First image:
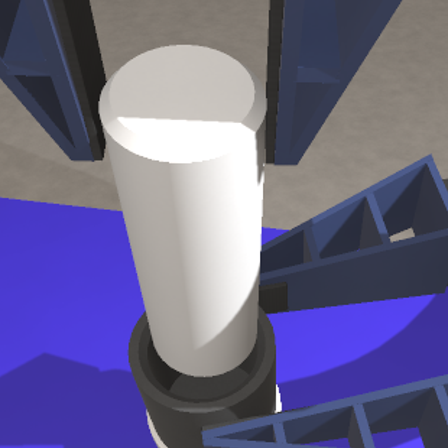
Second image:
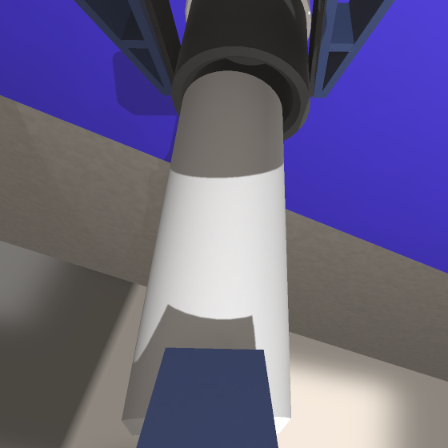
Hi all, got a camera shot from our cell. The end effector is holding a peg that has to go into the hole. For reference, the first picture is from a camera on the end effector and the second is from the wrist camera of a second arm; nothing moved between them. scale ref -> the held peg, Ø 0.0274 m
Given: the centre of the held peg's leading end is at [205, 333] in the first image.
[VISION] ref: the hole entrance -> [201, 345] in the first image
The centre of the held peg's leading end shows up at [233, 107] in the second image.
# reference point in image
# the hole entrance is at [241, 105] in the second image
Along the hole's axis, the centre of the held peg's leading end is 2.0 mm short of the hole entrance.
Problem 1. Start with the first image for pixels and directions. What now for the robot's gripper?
Swing the peg's tail end 3° left, pivoting on its tip. Shift the peg 0.1 cm left and 0.2 cm to the near side. Then push it straight in.
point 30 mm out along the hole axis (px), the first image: [188, 277]
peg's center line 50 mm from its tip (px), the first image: [192, 204]
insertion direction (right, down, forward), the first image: [0.02, 0.51, 0.86]
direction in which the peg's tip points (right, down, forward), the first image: [-0.03, 0.49, 0.87]
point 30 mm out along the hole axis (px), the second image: [233, 195]
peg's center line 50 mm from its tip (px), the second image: [220, 278]
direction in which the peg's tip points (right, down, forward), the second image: [-0.02, -0.84, 0.55]
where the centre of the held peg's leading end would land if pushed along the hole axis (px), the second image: [233, 102]
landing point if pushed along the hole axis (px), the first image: [205, 337]

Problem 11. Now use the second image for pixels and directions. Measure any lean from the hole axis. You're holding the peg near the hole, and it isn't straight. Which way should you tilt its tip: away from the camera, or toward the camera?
toward

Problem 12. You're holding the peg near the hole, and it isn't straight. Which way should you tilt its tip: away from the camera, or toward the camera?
toward

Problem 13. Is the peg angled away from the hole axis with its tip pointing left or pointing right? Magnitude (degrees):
left, 1°
